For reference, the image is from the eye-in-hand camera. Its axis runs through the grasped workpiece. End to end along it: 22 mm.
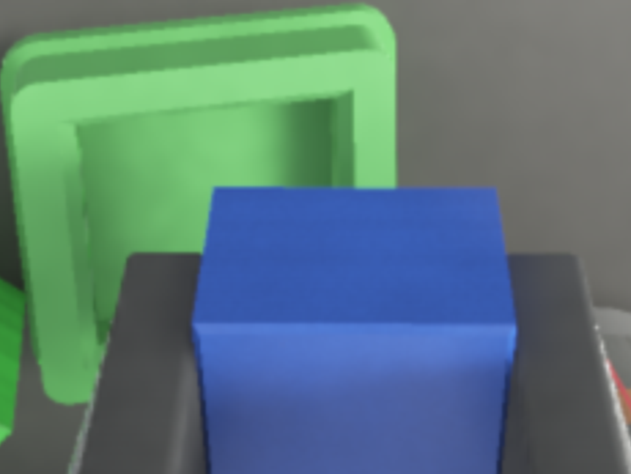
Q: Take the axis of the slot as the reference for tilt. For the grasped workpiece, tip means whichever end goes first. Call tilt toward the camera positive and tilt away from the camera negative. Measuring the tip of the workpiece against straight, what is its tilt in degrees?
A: +9°
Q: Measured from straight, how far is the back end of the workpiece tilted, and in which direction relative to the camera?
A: 9°, away from the camera
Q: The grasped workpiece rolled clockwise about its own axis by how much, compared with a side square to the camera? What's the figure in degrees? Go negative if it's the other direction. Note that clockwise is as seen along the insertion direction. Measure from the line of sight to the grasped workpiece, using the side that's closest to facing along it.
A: 0
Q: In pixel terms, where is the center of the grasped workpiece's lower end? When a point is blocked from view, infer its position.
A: (354, 283)
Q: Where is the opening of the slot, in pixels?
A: (216, 231)
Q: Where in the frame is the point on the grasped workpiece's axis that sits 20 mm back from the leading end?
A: (353, 422)
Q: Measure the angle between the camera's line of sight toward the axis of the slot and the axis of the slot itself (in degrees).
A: 34°
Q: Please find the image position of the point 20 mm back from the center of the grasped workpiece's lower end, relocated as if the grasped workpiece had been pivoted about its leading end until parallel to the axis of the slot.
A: (389, 395)
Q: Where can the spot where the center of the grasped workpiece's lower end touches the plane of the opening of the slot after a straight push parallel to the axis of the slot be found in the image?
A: (332, 214)
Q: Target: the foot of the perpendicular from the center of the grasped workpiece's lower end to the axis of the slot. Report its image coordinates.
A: (226, 303)
